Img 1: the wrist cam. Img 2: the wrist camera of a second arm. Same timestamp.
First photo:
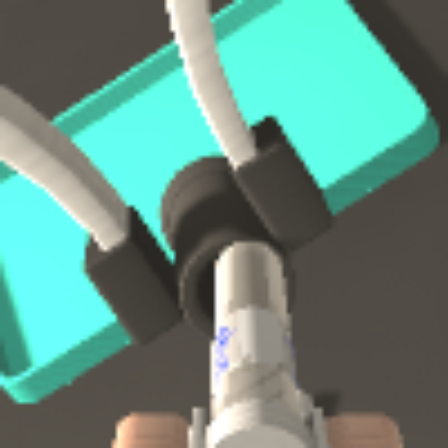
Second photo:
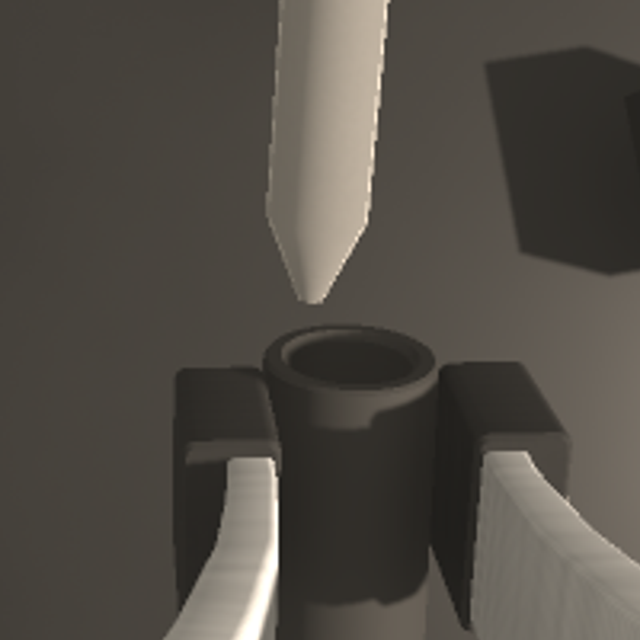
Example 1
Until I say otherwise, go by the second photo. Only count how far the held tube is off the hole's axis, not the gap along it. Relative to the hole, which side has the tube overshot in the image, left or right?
Left

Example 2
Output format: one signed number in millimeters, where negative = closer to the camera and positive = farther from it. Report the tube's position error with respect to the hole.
-7.8

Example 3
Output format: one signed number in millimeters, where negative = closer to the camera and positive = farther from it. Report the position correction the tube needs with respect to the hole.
7.8

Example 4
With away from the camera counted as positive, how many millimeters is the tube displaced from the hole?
-7.8 mm

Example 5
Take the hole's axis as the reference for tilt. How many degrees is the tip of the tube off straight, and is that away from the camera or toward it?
5°, away from the camera

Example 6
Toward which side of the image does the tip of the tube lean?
Left

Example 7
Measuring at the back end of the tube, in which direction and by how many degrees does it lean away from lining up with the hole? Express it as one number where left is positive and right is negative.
-3°

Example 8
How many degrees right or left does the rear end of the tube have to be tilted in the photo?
3° left.
